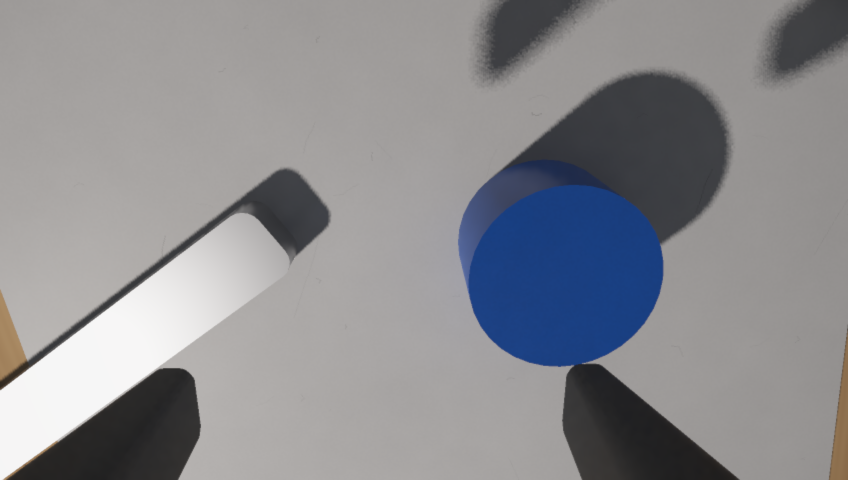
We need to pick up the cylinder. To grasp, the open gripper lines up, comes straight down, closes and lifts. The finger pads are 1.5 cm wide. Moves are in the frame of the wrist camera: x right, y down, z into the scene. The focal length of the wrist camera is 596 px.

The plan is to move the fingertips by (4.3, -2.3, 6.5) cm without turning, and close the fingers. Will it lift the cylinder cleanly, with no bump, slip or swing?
Yes.

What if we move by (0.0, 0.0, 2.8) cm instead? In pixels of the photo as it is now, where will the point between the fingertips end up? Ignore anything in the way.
(391, 366)

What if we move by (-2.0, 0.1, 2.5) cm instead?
(298, 374)

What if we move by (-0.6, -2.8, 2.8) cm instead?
(362, 242)

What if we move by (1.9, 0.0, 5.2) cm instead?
(470, 347)

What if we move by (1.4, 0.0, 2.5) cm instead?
(454, 369)

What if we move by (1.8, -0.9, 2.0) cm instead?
(475, 333)
